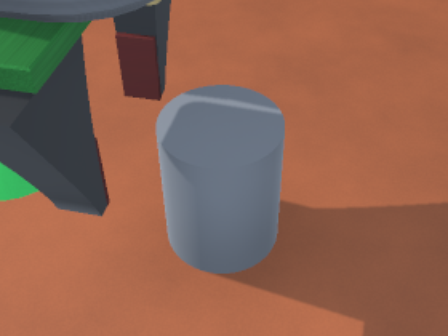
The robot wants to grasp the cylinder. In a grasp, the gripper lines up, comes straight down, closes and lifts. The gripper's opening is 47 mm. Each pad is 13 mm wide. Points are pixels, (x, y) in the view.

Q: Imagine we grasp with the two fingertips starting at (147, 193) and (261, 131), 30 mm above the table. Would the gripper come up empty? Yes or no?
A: No
